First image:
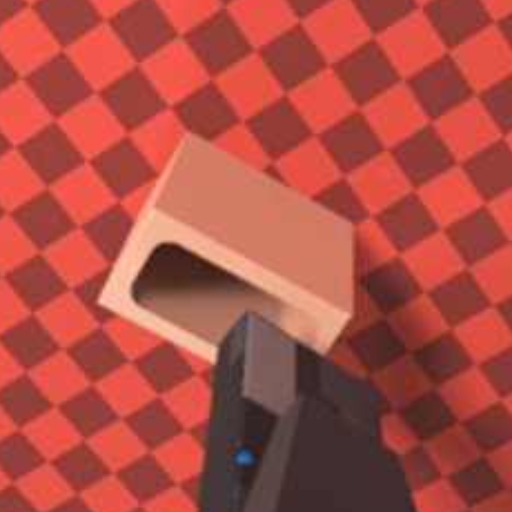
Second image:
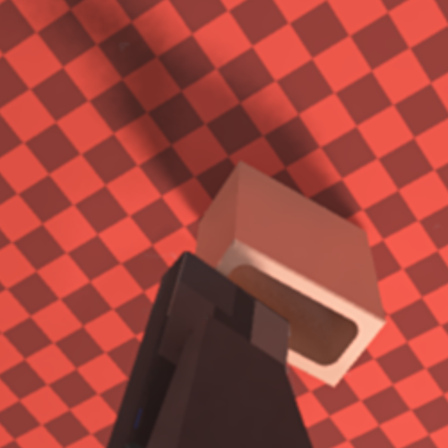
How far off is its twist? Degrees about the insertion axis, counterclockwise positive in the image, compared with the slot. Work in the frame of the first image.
-6
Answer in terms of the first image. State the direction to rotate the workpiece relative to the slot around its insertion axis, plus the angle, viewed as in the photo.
counterclockwise, 6°
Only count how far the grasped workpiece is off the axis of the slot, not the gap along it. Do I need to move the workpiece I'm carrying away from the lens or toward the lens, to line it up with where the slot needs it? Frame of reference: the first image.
I need to move it toward the lens.
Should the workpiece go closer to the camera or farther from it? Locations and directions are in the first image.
Closer
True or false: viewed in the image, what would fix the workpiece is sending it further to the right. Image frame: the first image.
False
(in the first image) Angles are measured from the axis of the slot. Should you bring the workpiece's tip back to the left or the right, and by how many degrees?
The right, 3°
